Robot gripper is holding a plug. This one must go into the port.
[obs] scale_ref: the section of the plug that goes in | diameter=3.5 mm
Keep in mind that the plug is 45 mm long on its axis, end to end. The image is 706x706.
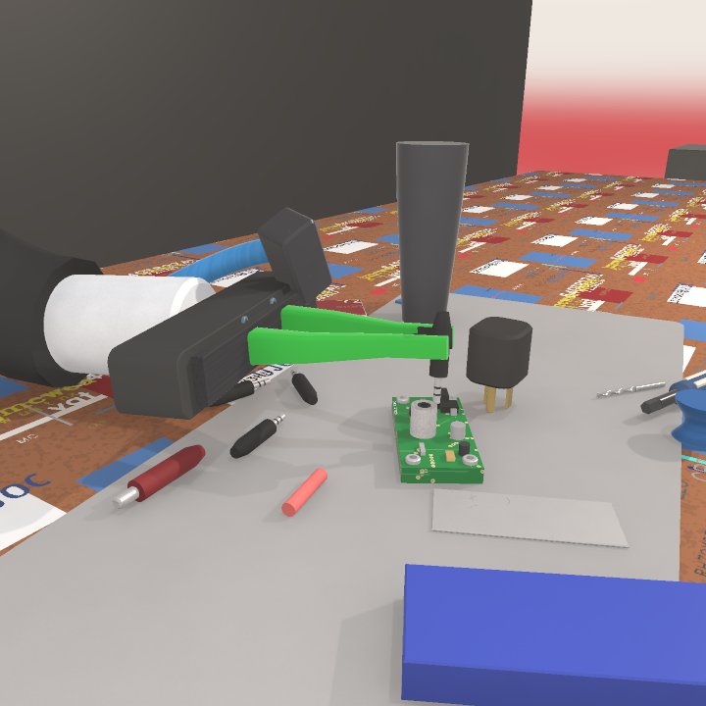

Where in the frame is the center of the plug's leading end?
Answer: (436, 403)
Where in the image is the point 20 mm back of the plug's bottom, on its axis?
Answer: (439, 363)
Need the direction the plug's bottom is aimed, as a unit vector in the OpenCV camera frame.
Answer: [-0.04, 0.97, 0.25]
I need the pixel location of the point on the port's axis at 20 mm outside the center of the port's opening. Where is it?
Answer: (426, 366)
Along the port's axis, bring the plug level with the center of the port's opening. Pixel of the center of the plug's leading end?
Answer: (436, 406)
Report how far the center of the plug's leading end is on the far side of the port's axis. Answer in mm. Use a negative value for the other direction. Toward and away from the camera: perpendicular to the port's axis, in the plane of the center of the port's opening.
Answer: -0.6
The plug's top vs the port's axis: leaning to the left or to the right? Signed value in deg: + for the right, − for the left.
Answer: 0.8
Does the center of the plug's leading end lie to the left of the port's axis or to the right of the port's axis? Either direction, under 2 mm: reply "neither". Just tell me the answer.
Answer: right
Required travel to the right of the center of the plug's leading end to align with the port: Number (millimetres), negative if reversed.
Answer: -5.7
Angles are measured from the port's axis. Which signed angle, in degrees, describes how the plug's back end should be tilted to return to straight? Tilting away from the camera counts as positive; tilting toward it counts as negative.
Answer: -6.0°
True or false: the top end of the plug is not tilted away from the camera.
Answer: False
